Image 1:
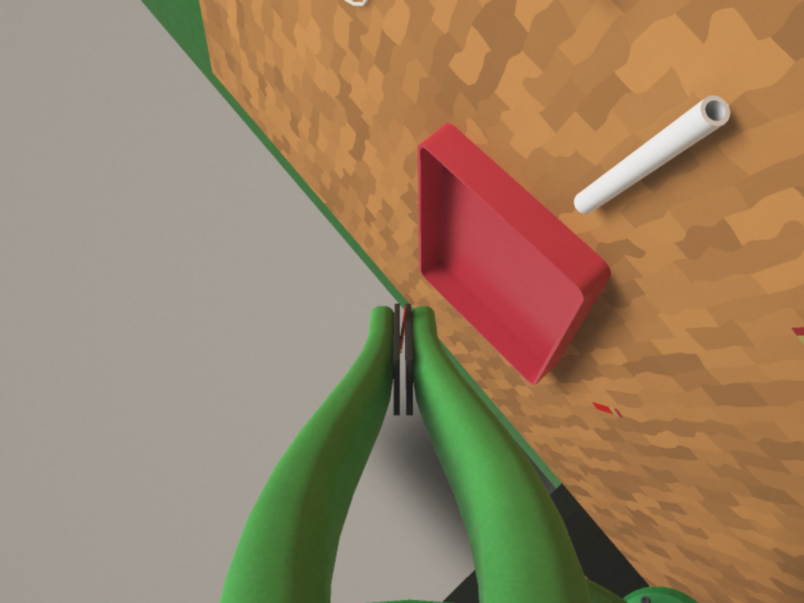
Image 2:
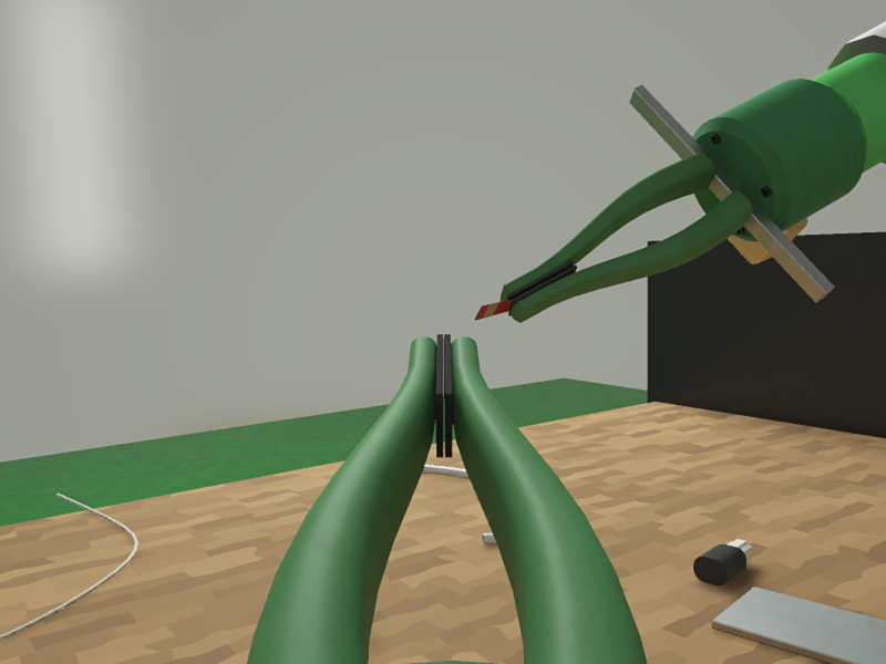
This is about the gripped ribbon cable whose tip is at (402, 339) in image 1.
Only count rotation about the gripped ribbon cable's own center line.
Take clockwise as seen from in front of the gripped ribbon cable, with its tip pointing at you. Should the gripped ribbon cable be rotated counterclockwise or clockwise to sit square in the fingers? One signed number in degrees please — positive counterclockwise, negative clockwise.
-8

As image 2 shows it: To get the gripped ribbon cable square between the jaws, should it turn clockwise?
yes

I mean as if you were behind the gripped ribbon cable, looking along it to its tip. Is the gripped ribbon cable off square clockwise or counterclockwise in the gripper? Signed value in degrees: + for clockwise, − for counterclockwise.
8

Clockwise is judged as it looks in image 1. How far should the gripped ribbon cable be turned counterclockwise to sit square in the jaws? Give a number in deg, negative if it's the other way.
8
